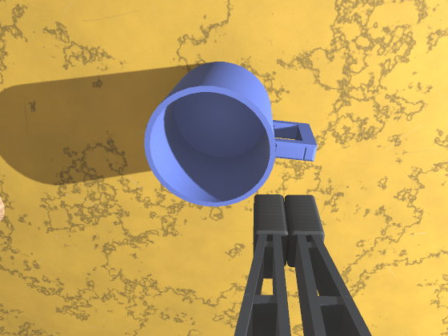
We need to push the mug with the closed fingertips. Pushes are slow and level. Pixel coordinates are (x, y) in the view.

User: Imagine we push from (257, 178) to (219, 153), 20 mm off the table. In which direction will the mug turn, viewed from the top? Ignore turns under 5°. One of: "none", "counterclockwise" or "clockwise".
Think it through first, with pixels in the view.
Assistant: In the view, it goes mostly left.
The center of mass is at (225, 127). Projected to the push's height, it's at (226, 122).
The push's line passes below the center of mass.
Pushing left, below the center of mass, turns it clockwise.
Answer: clockwise
